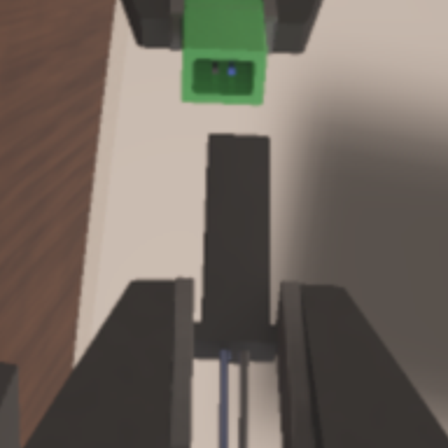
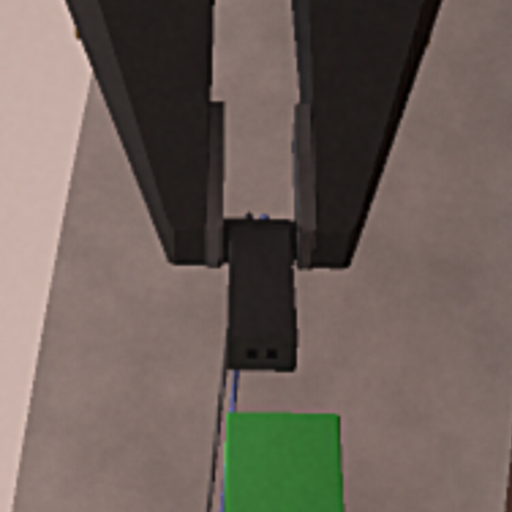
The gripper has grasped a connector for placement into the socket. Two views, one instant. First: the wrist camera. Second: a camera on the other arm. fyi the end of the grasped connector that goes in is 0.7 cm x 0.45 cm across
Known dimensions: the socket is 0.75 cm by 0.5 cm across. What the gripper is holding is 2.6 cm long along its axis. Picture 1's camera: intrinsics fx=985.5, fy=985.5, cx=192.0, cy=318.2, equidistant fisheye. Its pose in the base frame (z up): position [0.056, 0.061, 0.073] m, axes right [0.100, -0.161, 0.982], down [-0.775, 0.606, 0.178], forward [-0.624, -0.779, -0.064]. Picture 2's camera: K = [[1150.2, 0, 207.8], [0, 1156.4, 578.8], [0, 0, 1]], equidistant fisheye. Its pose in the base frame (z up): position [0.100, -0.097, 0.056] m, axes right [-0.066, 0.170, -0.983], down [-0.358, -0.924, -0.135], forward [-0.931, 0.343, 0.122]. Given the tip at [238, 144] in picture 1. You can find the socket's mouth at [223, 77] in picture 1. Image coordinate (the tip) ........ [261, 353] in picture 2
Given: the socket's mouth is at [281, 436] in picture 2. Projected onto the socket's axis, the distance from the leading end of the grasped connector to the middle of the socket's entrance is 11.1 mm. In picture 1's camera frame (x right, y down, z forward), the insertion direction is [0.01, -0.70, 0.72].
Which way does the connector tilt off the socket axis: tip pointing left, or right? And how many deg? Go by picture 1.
right, 2°
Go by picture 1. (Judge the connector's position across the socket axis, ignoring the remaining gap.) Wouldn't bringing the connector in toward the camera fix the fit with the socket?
Yes
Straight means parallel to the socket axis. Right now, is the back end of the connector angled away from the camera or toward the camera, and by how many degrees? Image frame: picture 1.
Away from the camera, 20 degrees
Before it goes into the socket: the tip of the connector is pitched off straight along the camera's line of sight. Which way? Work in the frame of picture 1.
Toward the lens
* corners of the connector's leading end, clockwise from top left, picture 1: [207, 130], [270, 133], [267, 156], [206, 154]
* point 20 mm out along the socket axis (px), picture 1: [225, 173]
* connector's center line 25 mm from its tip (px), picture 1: [234, 346]
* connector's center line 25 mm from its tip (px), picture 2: [259, 239]
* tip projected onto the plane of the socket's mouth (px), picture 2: [262, 448]
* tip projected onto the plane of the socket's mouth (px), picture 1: [235, 93]
